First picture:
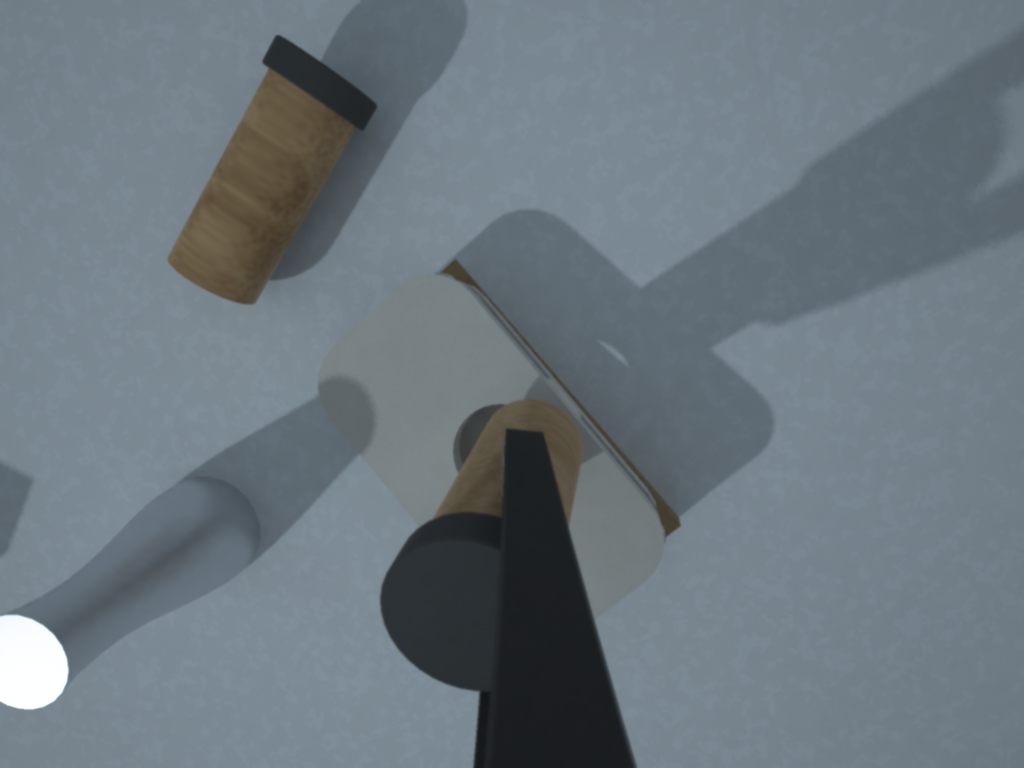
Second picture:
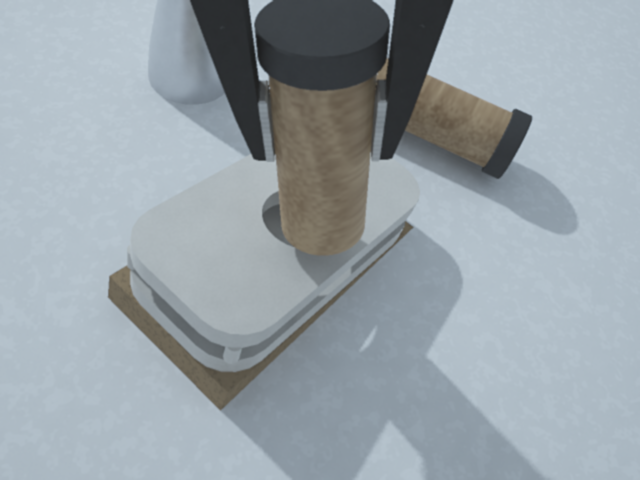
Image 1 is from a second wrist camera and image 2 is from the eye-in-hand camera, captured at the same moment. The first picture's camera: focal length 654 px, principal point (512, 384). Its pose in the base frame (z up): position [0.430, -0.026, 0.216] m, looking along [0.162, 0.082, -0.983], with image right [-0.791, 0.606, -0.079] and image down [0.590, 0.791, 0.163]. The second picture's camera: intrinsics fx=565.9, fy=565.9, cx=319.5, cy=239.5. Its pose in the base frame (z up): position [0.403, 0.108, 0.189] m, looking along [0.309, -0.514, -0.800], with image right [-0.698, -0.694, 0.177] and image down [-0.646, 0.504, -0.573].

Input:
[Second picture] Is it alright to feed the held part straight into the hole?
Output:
No. Swing the held part's tail end 14.3° to the right and 3.7° away from the viewer, pivoting on its tip. Shift the held part 7.7 mm to the left and 8.0 mm away from the viewer. Then slide it straight in.
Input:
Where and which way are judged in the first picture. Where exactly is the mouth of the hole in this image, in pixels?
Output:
(501, 453)
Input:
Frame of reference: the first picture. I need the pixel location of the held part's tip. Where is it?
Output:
(532, 446)
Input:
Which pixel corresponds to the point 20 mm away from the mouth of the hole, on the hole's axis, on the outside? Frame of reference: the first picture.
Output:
(488, 467)
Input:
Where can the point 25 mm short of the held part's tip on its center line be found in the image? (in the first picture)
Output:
(516, 489)
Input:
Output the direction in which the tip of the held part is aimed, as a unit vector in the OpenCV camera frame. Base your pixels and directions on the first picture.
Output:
[0.19, -0.33, 0.93]
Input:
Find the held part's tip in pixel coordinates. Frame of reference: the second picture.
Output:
(323, 223)
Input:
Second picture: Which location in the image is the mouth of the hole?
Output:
(301, 217)
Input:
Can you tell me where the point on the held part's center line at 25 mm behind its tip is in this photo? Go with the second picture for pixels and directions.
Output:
(322, 167)
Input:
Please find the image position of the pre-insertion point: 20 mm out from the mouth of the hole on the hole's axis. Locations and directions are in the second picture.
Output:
(315, 177)
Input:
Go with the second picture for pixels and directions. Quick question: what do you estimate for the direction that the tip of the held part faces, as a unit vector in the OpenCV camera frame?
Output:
[0.01, 0.65, 0.76]
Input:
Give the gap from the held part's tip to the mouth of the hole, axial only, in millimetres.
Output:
9.3
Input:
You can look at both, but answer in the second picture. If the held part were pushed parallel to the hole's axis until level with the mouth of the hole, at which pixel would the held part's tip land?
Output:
(316, 240)
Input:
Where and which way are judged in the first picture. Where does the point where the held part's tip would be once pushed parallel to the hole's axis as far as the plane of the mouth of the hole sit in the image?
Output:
(536, 440)
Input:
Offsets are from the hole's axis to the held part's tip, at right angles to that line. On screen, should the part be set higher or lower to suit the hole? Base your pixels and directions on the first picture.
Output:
lower
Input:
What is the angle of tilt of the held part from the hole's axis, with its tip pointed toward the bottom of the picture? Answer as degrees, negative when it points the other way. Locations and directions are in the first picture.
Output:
-14.5
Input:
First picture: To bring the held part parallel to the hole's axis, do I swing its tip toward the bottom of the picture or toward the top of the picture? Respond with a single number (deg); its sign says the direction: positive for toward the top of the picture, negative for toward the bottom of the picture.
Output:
-14.5
